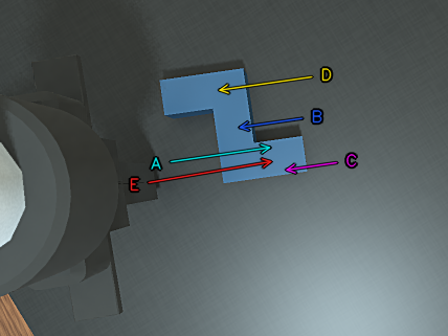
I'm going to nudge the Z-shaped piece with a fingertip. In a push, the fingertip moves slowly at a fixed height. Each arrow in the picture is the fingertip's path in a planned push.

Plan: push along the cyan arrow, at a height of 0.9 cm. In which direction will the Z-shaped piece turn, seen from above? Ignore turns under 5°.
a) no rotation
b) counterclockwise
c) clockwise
b

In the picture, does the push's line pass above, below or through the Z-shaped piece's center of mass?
Below it

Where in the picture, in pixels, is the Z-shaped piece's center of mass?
[235, 127]

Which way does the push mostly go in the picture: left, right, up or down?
right

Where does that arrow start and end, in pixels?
From [170, 161] to [269, 147]
